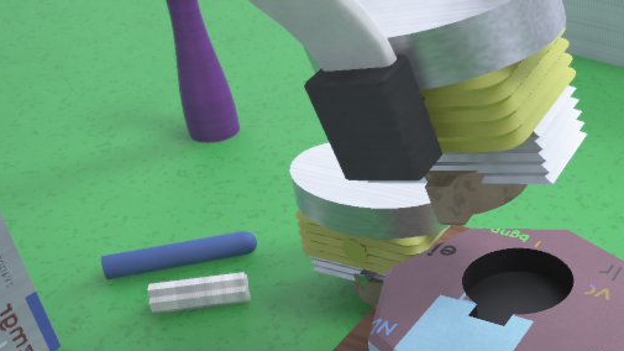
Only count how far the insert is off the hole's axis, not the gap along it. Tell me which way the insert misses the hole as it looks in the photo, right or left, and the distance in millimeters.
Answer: Left, 7.3 millimeters
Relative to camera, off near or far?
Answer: Far
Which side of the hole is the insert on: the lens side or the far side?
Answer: the far side
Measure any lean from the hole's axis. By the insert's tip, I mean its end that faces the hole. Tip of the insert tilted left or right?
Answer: Right
